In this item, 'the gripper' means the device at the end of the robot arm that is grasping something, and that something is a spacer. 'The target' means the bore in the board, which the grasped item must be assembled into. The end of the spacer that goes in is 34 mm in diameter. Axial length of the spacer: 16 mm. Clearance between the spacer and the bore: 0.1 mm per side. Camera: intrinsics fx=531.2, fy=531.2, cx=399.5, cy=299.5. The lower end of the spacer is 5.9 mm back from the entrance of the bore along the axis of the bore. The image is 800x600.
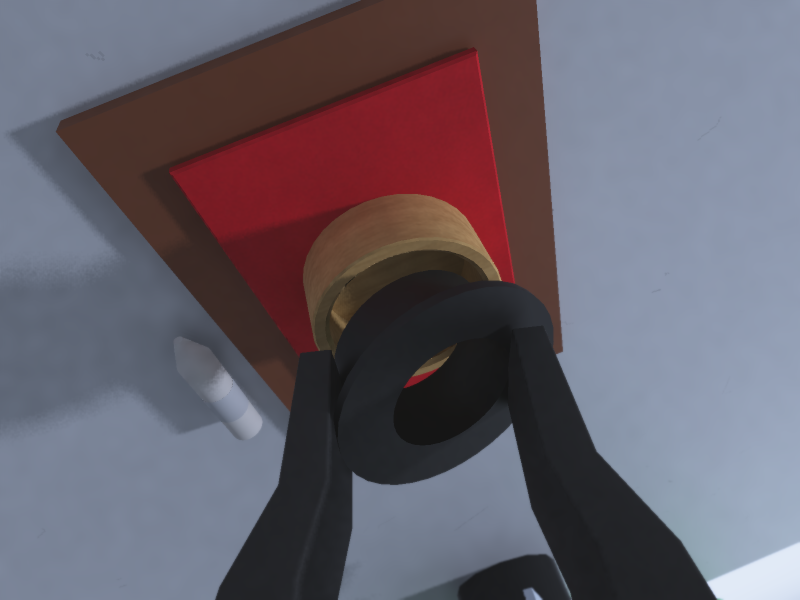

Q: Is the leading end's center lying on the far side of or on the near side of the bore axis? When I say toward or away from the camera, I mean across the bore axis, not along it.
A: far side
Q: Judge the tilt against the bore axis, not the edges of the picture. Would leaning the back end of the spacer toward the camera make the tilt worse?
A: Yes
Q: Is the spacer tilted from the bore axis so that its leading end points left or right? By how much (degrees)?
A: left, 14.8°
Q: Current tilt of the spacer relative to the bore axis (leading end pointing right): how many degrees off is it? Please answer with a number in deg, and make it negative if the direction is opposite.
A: -14.8
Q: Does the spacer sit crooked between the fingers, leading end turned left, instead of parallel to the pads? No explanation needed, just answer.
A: yes
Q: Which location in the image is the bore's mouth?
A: (410, 318)
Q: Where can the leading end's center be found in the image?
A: (411, 342)
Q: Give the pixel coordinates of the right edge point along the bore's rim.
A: (486, 289)
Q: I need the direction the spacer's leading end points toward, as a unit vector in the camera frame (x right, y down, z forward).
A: [-0.47, -0.53, 0.71]
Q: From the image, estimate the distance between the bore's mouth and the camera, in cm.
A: 11.2 cm
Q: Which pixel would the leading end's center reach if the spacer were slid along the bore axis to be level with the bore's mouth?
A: (404, 322)
